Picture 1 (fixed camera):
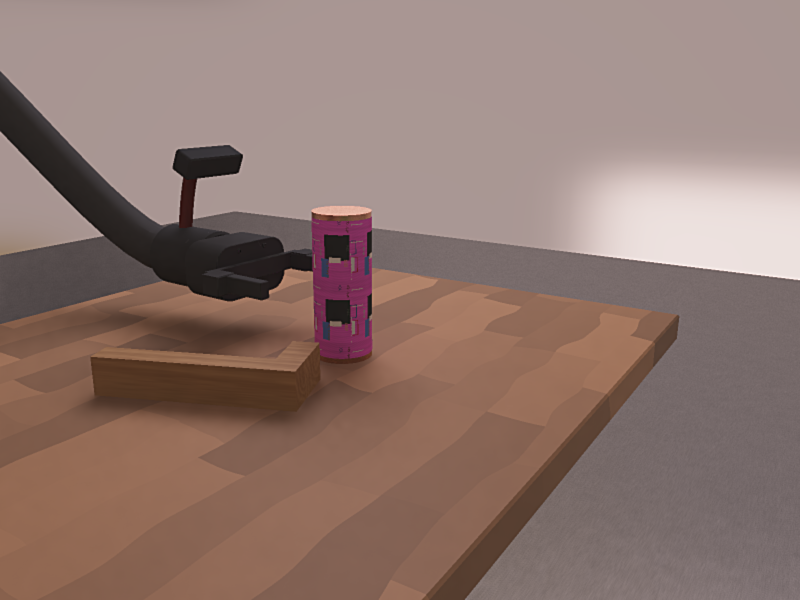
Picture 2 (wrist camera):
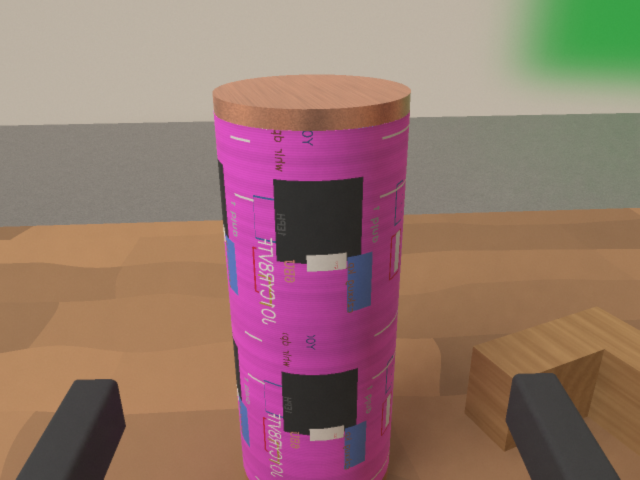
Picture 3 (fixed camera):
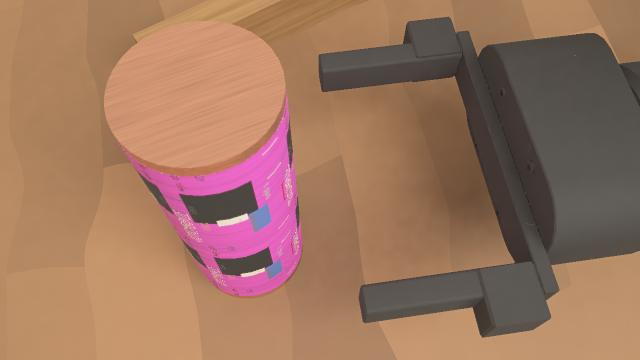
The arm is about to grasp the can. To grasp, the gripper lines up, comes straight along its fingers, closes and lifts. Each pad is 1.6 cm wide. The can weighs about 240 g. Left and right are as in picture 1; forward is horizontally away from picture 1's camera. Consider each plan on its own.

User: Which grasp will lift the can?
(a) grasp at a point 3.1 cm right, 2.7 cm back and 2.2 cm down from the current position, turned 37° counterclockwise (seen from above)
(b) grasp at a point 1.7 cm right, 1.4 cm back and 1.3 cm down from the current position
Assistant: (a)

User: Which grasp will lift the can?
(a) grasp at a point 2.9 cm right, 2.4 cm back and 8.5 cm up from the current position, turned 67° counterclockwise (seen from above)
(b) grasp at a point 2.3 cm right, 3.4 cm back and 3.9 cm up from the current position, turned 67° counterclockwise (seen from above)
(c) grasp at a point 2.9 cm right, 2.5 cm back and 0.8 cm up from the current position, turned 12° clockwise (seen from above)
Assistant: (c)

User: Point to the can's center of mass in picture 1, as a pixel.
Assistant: (342, 284)

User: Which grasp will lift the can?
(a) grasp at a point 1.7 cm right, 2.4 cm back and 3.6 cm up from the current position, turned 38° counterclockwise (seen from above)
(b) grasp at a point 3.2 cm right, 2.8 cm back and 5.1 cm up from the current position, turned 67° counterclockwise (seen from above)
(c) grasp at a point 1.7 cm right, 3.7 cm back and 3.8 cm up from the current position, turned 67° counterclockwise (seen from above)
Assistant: (b)

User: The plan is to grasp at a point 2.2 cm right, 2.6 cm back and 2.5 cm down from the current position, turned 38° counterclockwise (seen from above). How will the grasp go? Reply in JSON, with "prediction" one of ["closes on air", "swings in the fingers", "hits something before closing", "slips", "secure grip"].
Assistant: {"prediction": "hits something before closing"}
